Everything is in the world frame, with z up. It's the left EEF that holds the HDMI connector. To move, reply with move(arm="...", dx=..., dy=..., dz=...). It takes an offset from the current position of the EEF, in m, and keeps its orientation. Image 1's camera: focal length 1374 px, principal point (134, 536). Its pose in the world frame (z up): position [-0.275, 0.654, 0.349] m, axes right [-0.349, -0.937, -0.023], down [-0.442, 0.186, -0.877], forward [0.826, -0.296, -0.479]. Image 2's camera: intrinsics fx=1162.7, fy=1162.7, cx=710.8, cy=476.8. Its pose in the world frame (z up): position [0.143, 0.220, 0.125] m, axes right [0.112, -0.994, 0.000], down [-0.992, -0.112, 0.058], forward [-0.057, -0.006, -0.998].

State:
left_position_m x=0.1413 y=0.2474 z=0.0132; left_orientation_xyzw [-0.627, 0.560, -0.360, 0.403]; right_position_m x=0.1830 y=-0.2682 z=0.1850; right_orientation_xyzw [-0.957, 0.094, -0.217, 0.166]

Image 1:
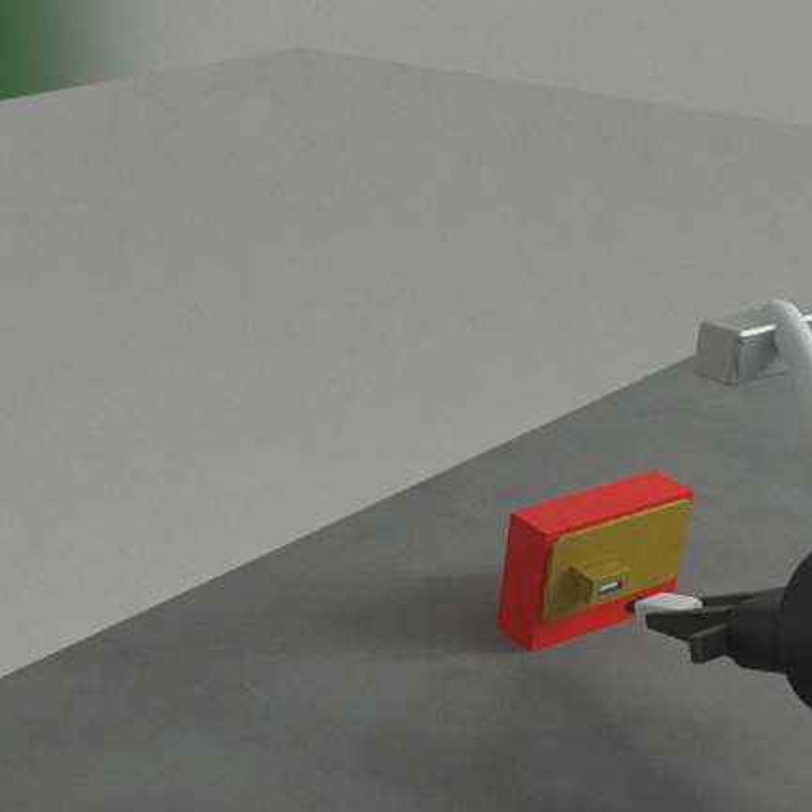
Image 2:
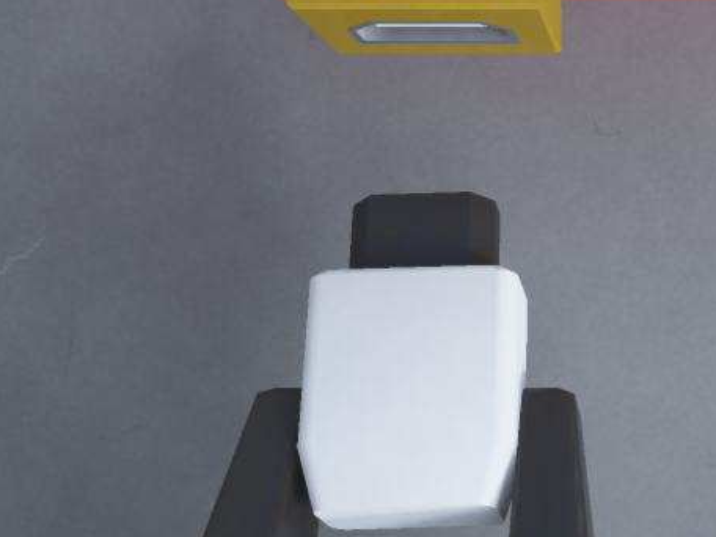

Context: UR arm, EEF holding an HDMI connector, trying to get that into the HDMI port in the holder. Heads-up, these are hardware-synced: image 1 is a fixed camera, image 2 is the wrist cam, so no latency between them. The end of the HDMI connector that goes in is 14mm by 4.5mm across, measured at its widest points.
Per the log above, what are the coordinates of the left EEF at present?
x=0.1413 y=0.2474 z=0.0132

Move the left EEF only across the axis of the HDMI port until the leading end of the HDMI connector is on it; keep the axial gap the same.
move(arm="left", dx=0.0001, dy=-0.0008, dz=-0.0003)
